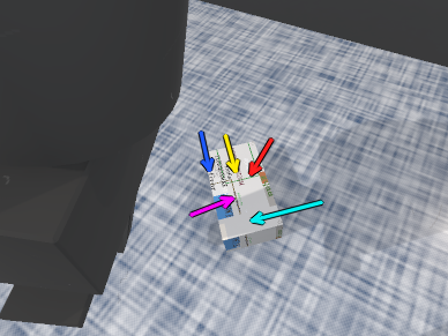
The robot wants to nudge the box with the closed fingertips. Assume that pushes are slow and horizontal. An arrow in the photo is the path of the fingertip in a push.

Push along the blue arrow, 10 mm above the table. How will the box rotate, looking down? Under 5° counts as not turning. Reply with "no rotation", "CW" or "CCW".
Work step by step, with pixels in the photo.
The push goes from (201, 132) to (209, 169).
In the photo, it goes mostly down.
The center of mass is at (241, 193).
The push's line passes left of the center of mass.
Pushing down, left of the center of mass, turns it counterclockwise.
Answer: CCW
